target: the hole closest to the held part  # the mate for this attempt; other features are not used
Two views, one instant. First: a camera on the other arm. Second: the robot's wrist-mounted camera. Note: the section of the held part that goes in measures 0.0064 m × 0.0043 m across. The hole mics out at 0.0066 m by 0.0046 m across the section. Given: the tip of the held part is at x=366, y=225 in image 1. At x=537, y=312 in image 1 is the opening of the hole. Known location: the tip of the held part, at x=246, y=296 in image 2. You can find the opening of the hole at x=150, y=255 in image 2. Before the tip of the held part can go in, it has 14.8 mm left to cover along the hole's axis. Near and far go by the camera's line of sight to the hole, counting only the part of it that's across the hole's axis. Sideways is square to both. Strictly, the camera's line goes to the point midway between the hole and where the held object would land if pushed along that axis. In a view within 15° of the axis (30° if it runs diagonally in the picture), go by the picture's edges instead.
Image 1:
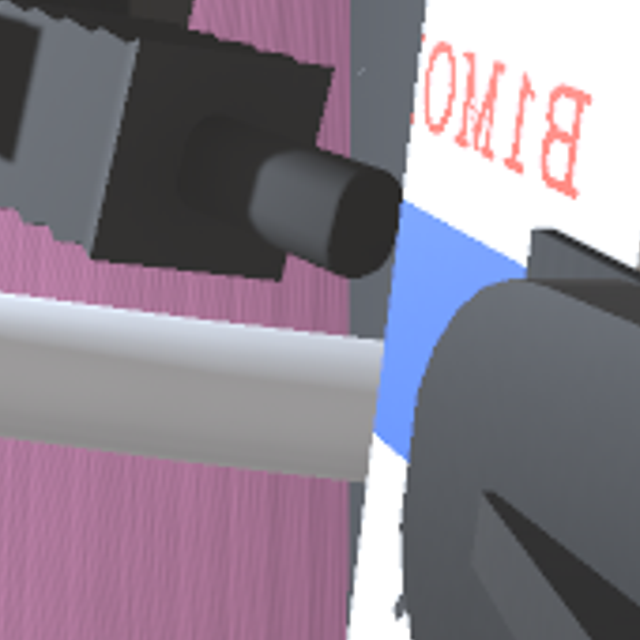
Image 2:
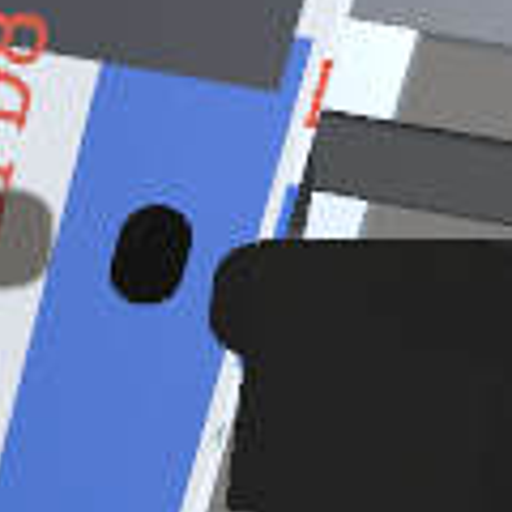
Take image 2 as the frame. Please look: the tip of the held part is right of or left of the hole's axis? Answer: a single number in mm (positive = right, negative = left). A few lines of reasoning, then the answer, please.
Leading end at x=246, y=296, hole at x=150, y=255
Gap along the axis ≈ 14.8 mm
Pushed straight in, it lands at x=204, y=250
Its miss has a component of 52.6 px right
Scale that way ≈ 16.48 px/mm
Offset = 52.6 / 16.48 = 3.2 mm
Final answer: 3.2
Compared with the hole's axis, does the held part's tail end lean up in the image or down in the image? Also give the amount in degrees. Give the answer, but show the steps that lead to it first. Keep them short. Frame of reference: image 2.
Leading end at x=246, y=296
30 mm back along its center line: x=494, y=448
If it were straight, that would be at x=365, y=425
The difference has a component of 19.6 px down in the image
At about 21.23 px/mm, that's 19.6 / 21.23 = 0.9 mm
Its tail end leans asin(0.9 / 30) = 2° that way, so its leading end points up in the image
Final answer: Down, 2°
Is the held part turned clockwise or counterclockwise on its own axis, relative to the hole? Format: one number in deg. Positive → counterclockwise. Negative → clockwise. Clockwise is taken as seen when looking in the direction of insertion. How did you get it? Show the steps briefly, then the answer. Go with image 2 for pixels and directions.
Across its leading end, its midline runs from x=240, y=349 to x=253, y=242
Matched to the hole, that would run from x=231, y=348 to x=261, y=243
So it's rolled about 9° counterclockwise
Final answer: 9
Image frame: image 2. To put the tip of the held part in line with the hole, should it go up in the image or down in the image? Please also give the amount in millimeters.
Down, 0.5 mm
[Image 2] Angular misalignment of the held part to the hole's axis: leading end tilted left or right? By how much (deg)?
Left, 11°
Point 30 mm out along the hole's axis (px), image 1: x=323, y=184
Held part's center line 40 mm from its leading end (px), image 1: x=63, y=104
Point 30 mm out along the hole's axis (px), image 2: x=233, y=359
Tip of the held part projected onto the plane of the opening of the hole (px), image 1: x=478, y=293
